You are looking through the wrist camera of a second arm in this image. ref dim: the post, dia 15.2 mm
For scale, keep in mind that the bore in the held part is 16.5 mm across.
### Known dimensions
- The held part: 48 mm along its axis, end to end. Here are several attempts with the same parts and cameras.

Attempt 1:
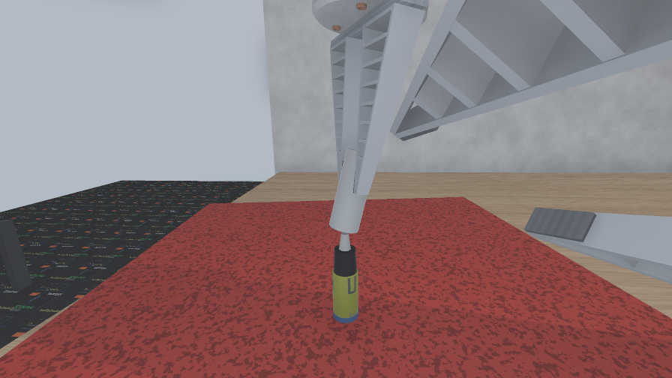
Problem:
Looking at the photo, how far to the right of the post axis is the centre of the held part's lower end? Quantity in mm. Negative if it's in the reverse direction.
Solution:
-0.7
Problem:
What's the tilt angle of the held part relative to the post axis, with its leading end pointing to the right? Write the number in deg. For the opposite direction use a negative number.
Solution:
-13.7
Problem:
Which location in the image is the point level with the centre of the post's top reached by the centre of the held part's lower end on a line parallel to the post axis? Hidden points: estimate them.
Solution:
[343, 235]
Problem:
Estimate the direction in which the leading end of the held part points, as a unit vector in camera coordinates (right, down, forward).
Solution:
[-0.22, 0.96, 0.17]

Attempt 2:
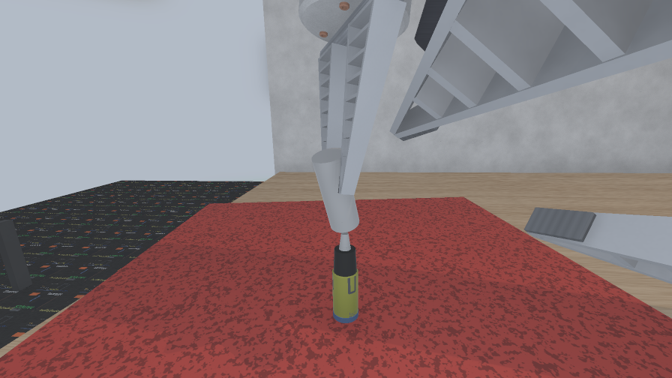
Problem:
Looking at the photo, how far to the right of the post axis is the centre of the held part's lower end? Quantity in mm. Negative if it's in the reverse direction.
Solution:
0.2
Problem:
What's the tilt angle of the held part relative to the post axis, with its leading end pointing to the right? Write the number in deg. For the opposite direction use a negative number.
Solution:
10.7
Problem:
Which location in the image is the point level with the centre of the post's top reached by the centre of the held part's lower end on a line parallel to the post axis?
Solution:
[345, 233]
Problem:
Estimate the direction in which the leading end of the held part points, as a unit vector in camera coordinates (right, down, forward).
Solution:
[0.21, 0.84, 0.50]

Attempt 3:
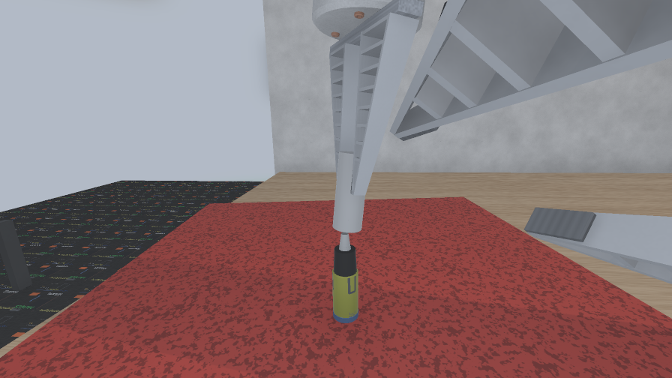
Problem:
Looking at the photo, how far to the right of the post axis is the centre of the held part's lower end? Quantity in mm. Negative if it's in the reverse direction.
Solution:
1.5
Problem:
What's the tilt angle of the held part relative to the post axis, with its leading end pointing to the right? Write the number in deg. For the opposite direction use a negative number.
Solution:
-5.7
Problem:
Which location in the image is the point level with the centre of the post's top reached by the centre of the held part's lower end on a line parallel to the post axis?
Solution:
[347, 232]
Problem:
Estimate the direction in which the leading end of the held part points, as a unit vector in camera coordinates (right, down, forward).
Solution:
[-0.08, 0.98, 0.20]

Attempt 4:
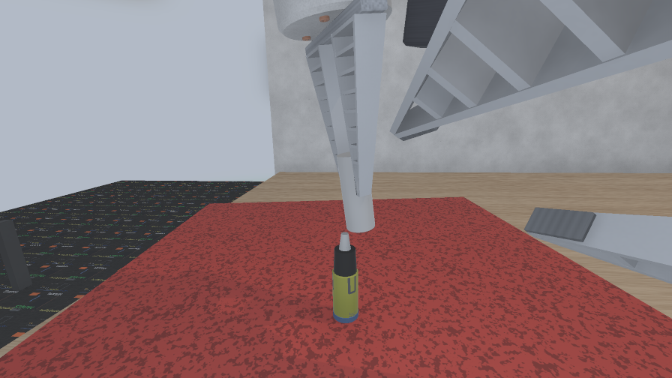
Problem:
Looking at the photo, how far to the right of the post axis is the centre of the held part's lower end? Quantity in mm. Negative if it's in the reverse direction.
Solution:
10.3
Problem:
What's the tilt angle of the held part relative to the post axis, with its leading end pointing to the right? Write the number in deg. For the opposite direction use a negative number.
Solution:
6.8
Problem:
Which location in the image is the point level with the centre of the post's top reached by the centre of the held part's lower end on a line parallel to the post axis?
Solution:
[360, 230]
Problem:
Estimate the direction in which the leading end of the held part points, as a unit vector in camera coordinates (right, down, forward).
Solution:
[0.14, 0.95, 0.27]
